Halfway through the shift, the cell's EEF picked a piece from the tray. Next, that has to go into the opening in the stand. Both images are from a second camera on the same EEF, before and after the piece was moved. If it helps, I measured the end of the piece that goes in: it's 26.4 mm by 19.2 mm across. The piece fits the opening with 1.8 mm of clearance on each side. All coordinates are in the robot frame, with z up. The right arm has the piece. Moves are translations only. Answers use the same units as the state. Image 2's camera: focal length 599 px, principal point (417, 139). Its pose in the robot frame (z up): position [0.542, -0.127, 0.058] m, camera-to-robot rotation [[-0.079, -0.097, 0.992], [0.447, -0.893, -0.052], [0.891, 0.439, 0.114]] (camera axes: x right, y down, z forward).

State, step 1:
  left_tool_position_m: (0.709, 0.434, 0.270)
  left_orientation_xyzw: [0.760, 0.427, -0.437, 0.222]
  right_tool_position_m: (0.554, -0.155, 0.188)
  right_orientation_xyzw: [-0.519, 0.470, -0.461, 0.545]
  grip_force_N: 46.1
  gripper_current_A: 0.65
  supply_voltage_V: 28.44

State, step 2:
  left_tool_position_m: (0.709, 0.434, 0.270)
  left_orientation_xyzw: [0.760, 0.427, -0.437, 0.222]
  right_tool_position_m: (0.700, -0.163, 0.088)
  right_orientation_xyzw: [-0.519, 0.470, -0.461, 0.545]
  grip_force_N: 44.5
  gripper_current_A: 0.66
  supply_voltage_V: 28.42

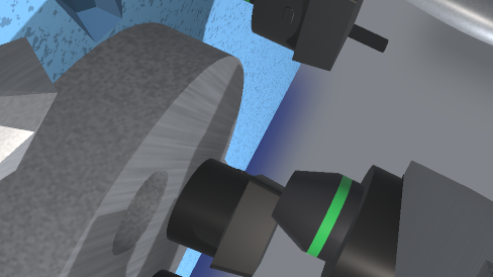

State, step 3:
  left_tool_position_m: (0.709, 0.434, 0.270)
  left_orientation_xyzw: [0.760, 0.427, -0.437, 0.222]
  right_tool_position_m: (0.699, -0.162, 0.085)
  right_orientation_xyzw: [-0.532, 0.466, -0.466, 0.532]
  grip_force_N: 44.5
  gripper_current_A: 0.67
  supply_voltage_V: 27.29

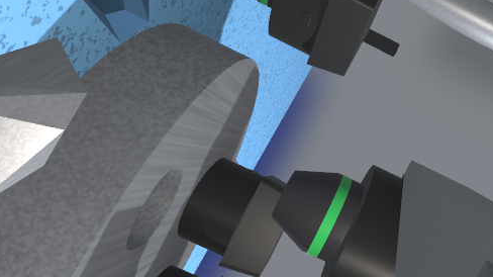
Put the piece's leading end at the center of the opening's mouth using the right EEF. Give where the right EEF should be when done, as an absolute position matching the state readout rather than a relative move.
(0.706, -0.182, 0.057)
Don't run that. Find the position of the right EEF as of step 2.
(0.700, -0.163, 0.088)
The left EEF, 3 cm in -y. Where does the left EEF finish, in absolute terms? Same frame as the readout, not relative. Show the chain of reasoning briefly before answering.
Now at (0.709, 0.434, 0.270)
Move by (0.000, -0.030, 0.000)
x: 0.709 + 0.000 = 0.709
y: 0.434 - 0.030 = 0.404
z: 0.270 + 0.000 = 0.270
So: (0.709, 0.404, 0.270)
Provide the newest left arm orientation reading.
[0.760, 0.427, -0.437, 0.222]
